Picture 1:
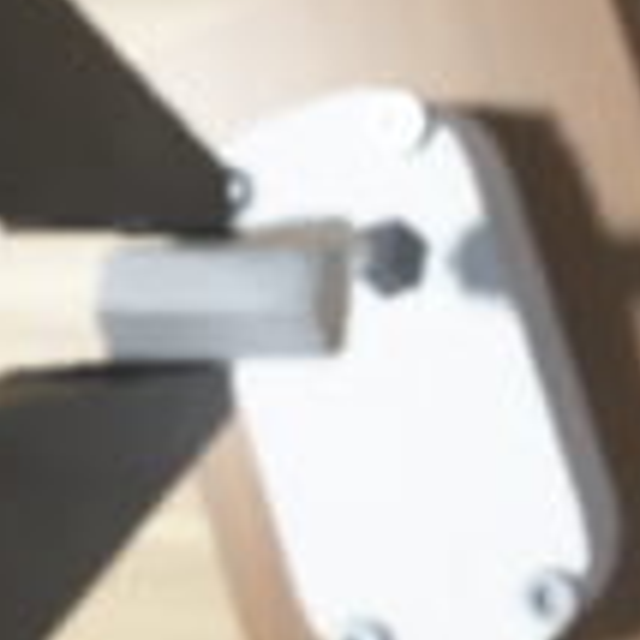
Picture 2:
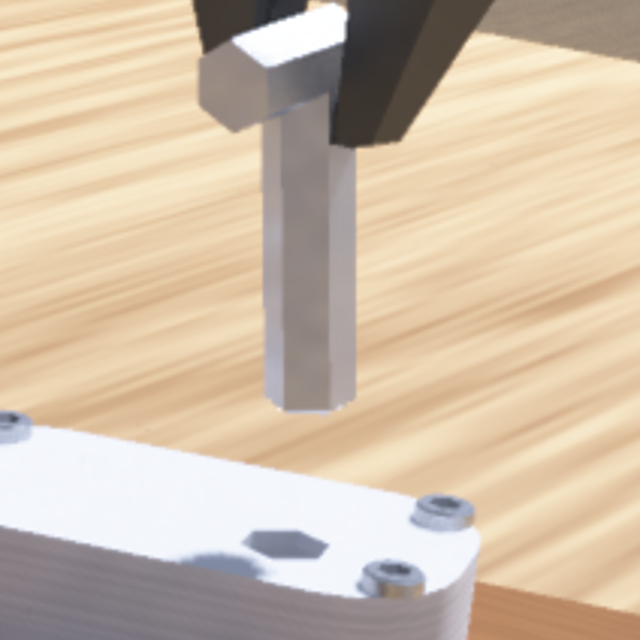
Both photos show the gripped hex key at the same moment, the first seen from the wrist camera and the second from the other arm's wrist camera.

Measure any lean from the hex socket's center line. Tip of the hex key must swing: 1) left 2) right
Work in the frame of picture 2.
1
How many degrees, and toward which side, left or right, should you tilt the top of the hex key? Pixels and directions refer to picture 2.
6.5 degrees, right
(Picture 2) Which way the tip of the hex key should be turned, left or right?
It should be turned to the left.
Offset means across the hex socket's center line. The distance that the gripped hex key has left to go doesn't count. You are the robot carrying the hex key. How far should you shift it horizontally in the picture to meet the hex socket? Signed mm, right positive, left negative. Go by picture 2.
-1 mm
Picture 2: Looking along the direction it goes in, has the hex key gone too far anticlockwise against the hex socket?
No
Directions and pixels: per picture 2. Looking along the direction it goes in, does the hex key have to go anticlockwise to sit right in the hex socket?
Yes
